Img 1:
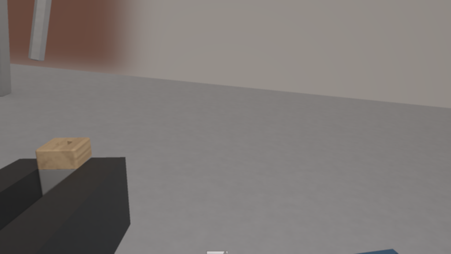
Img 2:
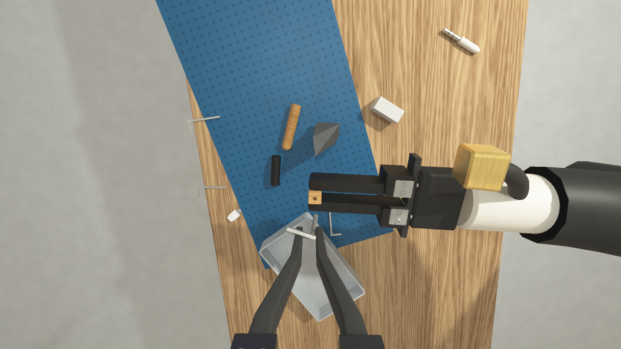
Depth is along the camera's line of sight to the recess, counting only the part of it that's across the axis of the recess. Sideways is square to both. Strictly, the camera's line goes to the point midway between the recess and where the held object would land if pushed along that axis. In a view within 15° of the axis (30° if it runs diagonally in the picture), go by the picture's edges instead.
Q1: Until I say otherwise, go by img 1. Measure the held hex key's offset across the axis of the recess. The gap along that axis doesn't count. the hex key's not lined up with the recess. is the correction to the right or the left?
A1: to the right
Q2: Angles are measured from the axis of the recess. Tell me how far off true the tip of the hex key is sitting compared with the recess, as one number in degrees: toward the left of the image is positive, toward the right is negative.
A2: 14°
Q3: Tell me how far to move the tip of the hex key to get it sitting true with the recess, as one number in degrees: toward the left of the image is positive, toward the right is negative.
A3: -14°
